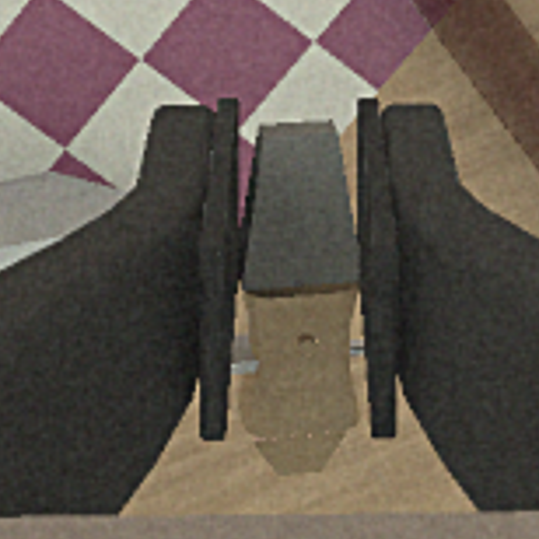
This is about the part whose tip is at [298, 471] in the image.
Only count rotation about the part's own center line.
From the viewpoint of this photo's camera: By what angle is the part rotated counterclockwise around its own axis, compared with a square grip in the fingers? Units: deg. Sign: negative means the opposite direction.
10
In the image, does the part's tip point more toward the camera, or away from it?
away
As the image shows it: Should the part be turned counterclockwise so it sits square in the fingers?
no
